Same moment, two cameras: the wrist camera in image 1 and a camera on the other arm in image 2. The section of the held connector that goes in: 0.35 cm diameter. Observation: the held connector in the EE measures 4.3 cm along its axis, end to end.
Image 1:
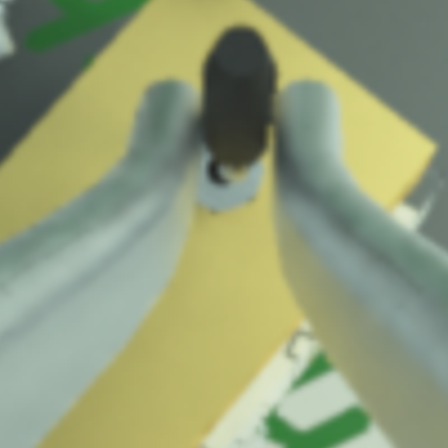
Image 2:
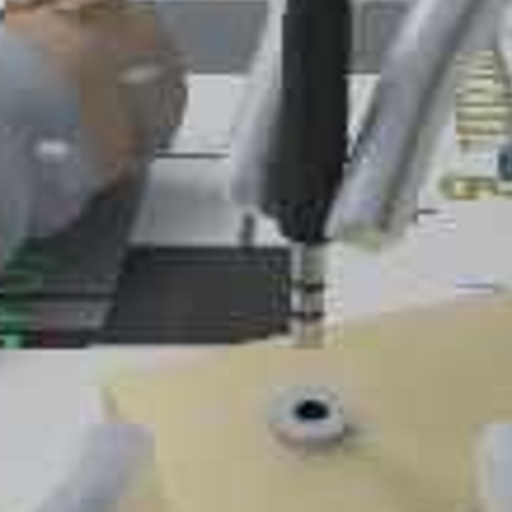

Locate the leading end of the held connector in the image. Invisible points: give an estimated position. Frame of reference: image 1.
(235, 167)
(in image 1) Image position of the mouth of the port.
(222, 169)
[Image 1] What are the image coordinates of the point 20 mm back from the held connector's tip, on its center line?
(237, 122)
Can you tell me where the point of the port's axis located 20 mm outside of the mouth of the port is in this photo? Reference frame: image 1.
(220, 120)
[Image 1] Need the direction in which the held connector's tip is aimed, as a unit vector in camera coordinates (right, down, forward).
[-0.06, 0.27, 0.96]
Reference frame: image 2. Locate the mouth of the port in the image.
(310, 411)
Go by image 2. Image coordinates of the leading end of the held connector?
(306, 346)
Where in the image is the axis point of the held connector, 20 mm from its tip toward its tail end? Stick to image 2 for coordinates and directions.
(312, 176)
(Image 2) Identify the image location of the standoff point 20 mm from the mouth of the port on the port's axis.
(315, 253)
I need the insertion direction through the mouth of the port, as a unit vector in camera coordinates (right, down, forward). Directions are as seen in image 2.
[-0.05, 0.79, 0.60]
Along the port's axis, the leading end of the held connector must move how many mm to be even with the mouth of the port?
7.3 mm
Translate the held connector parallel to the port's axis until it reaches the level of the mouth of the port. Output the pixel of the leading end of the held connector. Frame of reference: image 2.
(305, 400)
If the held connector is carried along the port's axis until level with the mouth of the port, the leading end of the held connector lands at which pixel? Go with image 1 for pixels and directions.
(235, 183)
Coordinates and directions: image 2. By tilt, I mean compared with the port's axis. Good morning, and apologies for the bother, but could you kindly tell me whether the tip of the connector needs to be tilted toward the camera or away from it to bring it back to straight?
Away
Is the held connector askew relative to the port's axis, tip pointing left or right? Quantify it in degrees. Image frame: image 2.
1° left
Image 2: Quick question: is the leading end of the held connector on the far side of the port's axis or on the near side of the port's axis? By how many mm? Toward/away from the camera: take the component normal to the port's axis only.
2.1 mm to the far side
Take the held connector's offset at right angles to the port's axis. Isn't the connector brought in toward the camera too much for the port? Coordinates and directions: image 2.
No
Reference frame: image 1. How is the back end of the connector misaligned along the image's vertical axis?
Tilted down
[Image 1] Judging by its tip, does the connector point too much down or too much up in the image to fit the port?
up
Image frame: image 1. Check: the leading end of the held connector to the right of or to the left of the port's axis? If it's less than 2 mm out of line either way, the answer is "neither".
neither
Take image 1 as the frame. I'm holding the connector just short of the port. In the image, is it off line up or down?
down
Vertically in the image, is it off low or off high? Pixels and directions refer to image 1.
Low
